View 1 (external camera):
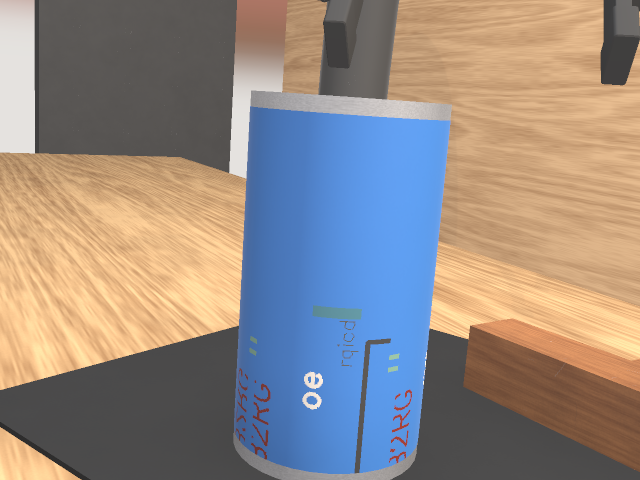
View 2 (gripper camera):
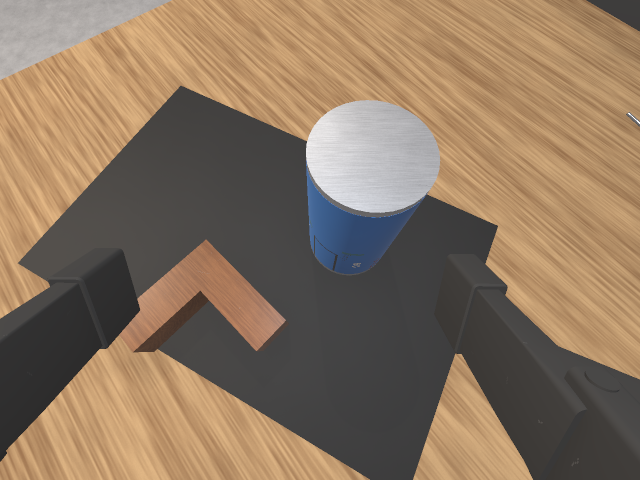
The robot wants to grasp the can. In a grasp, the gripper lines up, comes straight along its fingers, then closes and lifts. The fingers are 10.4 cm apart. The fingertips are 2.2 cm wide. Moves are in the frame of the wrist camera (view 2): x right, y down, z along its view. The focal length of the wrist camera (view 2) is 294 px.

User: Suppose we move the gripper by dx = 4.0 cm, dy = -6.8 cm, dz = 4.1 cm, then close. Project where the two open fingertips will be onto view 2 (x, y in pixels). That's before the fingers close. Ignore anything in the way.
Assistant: [271, 125] and [487, 130]

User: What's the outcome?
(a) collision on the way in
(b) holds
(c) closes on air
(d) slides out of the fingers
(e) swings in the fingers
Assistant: b

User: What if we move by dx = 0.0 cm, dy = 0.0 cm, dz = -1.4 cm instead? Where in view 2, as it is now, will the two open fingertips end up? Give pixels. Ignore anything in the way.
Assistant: [102, 287] and [458, 293]

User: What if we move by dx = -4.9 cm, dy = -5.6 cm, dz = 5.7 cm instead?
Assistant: [109, 160] and [305, 164]

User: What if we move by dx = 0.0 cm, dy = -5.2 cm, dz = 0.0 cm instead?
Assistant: [133, 127] and [439, 133]

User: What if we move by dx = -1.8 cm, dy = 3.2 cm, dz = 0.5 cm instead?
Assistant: [93, 369] and [384, 373]

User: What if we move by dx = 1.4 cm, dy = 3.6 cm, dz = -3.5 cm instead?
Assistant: [96, 469] and [569, 474]

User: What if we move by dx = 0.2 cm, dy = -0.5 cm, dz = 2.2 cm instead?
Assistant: [172, 261] and [424, 265]

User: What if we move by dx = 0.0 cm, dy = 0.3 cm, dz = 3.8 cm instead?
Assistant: [185, 276] and [406, 280]

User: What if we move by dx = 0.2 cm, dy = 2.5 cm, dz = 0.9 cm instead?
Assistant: [153, 346] and [434, 350]
